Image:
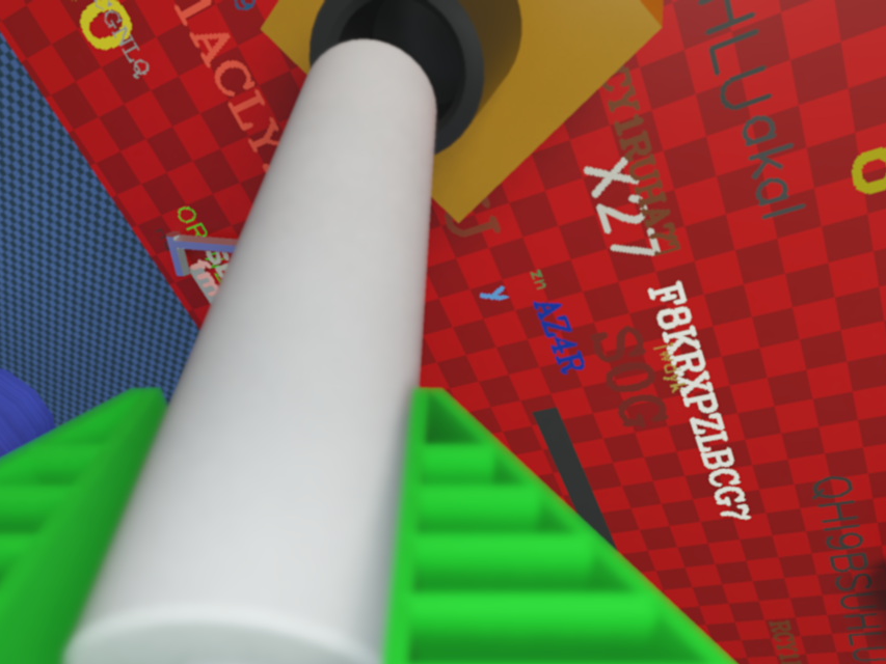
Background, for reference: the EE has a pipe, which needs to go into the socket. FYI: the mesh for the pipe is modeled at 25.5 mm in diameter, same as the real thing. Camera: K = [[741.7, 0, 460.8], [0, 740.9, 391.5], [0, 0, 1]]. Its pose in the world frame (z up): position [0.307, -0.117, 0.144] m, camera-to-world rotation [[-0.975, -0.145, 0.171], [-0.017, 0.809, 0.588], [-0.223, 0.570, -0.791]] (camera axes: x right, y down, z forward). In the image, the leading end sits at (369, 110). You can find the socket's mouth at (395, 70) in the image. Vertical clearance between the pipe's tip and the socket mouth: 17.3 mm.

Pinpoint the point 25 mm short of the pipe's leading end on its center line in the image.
(355, 169)
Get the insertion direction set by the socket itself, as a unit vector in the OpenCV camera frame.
[0.22, -0.57, 0.79]
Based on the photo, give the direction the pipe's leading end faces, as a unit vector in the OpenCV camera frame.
[0.00, -0.68, 0.74]
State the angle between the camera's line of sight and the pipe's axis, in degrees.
23
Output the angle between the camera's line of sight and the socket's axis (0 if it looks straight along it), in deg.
21
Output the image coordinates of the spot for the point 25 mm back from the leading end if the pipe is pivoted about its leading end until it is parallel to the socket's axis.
(320, 150)
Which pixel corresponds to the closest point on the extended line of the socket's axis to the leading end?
(368, 91)
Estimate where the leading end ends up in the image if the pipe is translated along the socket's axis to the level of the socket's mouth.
(396, 87)
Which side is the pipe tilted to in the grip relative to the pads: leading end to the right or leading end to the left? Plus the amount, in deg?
0°
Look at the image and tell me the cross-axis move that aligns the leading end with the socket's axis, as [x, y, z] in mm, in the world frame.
[0.1, -3.5, 0.0]
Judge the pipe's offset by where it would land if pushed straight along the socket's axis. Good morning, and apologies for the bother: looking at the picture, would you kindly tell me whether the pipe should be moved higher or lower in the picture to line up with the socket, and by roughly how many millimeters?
Higher, by 3 mm
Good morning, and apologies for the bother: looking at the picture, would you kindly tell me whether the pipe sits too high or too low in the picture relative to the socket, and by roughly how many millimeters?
Too low, by 3 mm
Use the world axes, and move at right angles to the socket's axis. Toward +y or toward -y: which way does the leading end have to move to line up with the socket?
-y
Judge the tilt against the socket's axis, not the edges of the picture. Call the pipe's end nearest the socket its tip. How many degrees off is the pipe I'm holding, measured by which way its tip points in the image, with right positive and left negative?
-13°
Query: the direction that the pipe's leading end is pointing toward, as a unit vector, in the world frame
[0.22, -0.12, -0.97]
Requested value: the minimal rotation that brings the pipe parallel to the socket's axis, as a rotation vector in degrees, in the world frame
[7, 13, 0]
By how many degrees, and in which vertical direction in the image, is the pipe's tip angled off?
7° up
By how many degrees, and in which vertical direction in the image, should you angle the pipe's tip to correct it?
7° down
